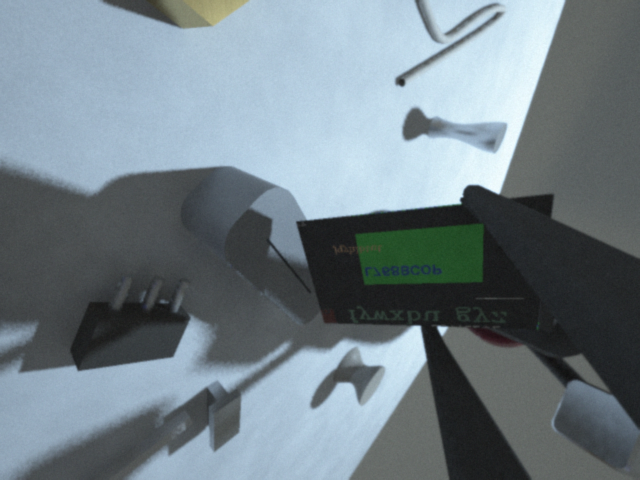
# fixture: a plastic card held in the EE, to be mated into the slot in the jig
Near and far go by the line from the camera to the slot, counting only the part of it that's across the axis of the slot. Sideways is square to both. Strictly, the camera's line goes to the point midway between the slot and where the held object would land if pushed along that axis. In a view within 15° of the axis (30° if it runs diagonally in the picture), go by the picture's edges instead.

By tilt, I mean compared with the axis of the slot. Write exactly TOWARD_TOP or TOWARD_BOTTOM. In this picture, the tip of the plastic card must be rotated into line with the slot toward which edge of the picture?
TOWARD_TOP
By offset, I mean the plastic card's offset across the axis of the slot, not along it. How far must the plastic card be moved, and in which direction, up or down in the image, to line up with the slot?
2 mm down
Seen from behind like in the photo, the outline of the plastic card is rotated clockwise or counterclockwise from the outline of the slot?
clockwise
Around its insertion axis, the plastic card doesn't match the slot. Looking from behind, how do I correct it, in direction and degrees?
Counter-clockwise by 29°
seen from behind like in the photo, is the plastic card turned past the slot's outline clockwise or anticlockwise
clockwise
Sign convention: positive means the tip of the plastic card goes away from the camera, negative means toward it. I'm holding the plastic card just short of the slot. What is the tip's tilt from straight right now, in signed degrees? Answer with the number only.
-6
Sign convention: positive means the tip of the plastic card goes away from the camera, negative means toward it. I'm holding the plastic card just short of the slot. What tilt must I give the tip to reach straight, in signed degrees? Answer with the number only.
6
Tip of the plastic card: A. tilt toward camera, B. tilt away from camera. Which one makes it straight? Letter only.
B
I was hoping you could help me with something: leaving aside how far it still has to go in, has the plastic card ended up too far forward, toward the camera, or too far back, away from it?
forward
